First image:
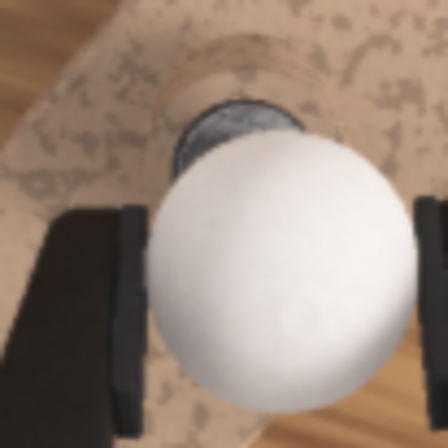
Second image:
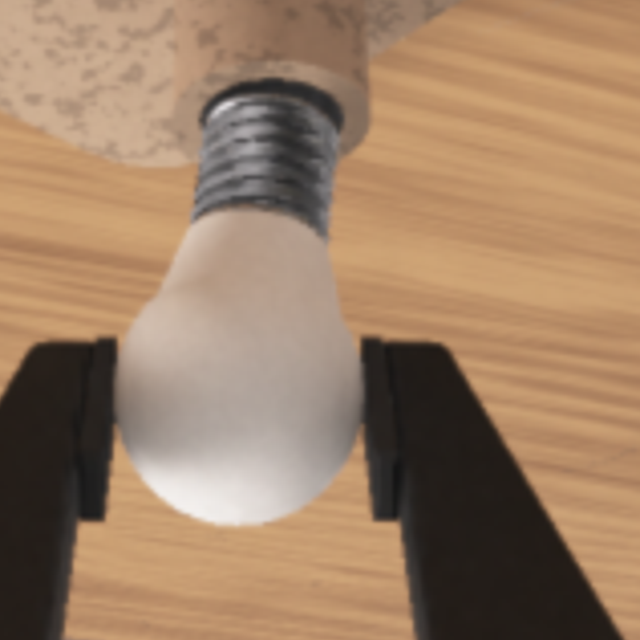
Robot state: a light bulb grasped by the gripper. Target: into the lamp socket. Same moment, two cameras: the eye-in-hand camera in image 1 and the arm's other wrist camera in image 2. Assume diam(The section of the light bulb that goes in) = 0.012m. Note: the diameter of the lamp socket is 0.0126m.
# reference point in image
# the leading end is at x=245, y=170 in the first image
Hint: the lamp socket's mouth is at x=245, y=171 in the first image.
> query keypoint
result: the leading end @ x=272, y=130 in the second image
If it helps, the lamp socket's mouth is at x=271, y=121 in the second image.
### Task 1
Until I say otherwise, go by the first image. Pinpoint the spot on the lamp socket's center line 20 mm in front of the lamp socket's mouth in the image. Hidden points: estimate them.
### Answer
x=242, y=247
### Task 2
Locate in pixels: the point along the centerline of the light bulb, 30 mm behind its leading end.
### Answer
x=291, y=295
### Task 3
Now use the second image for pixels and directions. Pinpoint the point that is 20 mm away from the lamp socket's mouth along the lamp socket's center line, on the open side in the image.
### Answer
x=274, y=330
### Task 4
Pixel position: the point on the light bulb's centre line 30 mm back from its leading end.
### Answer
x=230, y=457
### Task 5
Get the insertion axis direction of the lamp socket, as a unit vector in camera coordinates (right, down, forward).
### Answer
[0.00, -0.75, 0.66]
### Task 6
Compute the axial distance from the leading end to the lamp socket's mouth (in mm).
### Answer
0.8 mm
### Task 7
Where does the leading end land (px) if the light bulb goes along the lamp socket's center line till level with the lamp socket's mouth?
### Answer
x=271, y=123
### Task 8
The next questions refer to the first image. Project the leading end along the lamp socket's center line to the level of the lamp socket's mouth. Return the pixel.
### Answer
x=245, y=168
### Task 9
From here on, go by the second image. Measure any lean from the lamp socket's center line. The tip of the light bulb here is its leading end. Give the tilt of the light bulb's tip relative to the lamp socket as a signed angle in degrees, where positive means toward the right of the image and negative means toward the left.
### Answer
+7°
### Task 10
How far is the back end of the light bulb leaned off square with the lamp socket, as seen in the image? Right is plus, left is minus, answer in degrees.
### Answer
-7°
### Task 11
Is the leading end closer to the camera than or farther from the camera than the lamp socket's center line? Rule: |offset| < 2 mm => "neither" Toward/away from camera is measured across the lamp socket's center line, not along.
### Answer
neither
